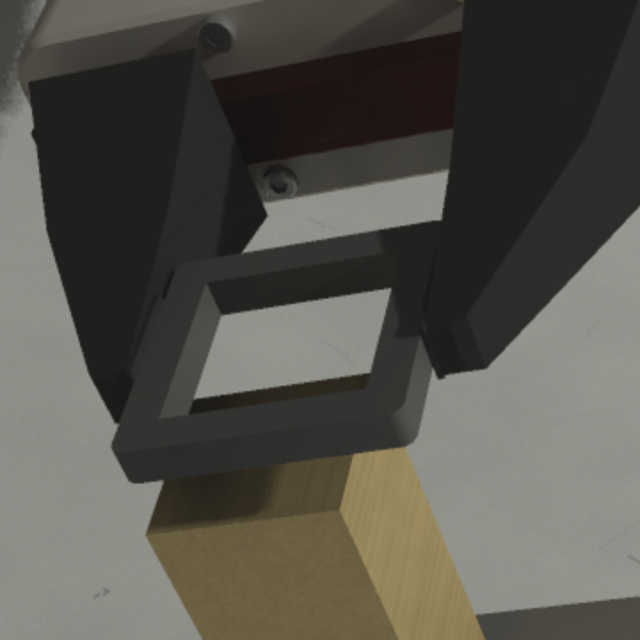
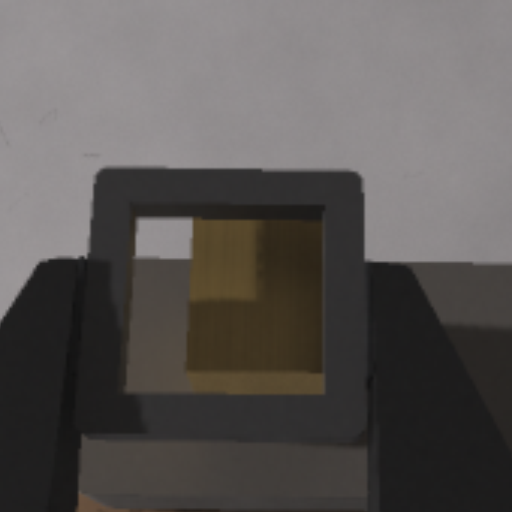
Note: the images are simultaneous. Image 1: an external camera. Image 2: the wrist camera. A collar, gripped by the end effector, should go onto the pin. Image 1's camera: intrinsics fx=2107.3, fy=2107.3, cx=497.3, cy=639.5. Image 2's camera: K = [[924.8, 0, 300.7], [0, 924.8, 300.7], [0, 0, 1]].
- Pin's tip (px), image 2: [276, 288]
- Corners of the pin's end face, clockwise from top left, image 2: [193, 207], [361, 210], [363, 373], [185, 371]
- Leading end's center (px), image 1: [297, 366]
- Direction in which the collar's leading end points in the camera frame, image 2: [-0.02, 0.31, 0.95]

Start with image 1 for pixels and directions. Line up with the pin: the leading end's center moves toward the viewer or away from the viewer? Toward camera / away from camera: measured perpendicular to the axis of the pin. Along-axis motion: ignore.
Toward
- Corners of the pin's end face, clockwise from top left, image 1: [191, 399], [374, 372], [339, 510], [145, 535]
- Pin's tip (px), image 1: [261, 452]
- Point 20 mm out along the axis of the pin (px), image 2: [274, 232]

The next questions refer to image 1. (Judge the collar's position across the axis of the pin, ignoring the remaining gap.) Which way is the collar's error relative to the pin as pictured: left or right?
Right

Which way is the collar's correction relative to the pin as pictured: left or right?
Left
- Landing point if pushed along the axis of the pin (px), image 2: [230, 324]

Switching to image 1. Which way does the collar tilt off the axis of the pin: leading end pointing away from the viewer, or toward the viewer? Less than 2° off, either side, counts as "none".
none

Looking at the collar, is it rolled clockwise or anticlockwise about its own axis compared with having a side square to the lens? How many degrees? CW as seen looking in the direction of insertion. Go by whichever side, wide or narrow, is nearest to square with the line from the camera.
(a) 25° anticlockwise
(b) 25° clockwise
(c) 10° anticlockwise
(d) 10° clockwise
b
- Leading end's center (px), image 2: [227, 308]
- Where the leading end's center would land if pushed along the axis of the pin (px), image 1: [318, 414]
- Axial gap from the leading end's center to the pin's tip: 7.4 mm
